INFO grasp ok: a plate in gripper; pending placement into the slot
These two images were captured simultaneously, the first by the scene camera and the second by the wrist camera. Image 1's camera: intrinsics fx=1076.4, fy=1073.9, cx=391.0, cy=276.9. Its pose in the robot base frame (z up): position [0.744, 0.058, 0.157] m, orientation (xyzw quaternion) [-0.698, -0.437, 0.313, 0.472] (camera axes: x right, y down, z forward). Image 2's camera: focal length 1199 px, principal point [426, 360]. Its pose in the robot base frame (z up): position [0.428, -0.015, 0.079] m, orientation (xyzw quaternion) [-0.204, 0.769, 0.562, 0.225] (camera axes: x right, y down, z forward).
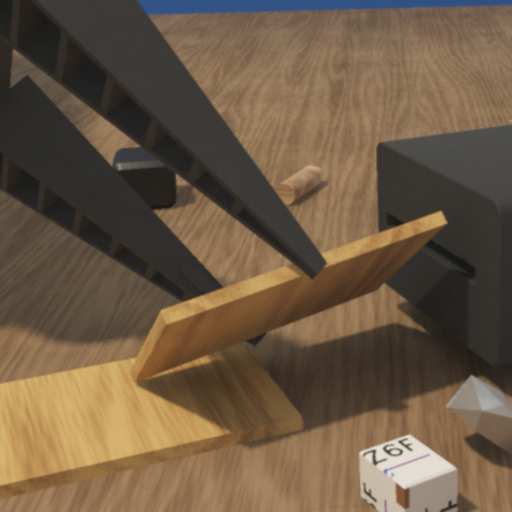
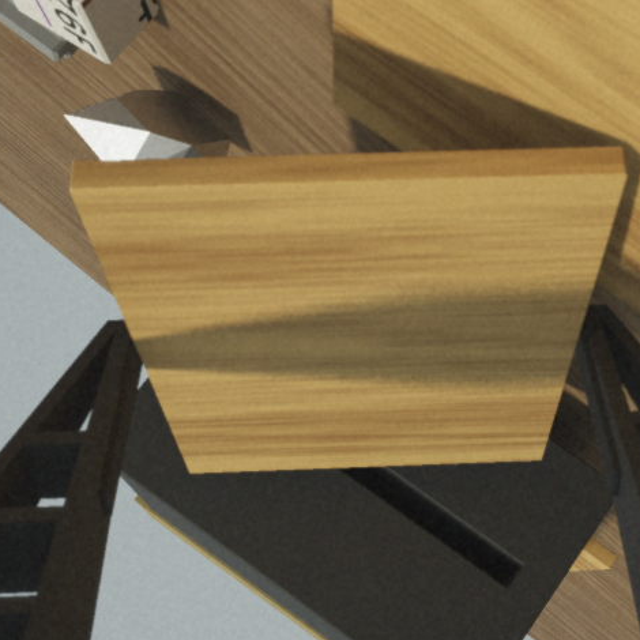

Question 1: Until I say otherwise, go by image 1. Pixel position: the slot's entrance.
[427, 245]
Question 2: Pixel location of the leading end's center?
[406, 253]
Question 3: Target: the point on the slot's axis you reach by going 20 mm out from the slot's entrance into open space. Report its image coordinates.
[370, 255]
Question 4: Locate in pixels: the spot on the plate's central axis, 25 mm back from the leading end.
[339, 278]
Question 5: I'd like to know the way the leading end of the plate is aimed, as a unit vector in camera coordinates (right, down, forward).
[0.84, -0.32, 0.44]
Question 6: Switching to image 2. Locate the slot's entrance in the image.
[374, 476]
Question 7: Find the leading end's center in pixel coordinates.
[366, 456]
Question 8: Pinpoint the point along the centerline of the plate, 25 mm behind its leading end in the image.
[363, 398]
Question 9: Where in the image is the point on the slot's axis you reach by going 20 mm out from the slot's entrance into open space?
[377, 453]
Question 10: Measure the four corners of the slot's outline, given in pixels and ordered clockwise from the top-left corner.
[246, 368], [523, 565], [508, 588], [229, 389]
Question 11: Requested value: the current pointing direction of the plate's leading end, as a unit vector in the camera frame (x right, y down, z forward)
[-0.02, 0.44, 0.90]
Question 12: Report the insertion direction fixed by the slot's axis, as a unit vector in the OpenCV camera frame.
[-0.06, 0.28, 0.96]
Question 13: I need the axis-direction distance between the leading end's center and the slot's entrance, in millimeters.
9
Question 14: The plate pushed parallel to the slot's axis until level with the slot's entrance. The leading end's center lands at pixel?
[365, 466]
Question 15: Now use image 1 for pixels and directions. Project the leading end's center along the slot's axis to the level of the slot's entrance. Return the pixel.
[430, 249]
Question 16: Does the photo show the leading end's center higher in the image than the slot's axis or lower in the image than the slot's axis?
Lower
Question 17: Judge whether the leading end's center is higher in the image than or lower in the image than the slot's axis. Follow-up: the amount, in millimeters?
1 mm lower
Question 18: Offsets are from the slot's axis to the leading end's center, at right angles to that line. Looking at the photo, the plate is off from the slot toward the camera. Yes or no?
Yes
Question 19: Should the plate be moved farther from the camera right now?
Yes
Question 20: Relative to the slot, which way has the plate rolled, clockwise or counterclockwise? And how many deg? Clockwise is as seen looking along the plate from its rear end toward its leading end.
37.6° counterclockwise
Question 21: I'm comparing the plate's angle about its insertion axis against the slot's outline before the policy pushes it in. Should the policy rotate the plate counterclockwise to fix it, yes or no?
No.
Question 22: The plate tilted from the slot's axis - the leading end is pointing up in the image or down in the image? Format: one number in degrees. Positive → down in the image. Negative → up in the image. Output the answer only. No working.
-8.9
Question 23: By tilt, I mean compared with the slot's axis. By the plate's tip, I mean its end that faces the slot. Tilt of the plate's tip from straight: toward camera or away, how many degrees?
Away, 4.3°
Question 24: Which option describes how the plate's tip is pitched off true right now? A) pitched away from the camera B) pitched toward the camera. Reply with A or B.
A
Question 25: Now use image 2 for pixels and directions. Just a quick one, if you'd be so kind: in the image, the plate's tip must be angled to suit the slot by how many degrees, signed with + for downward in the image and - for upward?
-9.6°
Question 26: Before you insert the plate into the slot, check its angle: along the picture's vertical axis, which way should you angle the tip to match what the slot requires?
Up
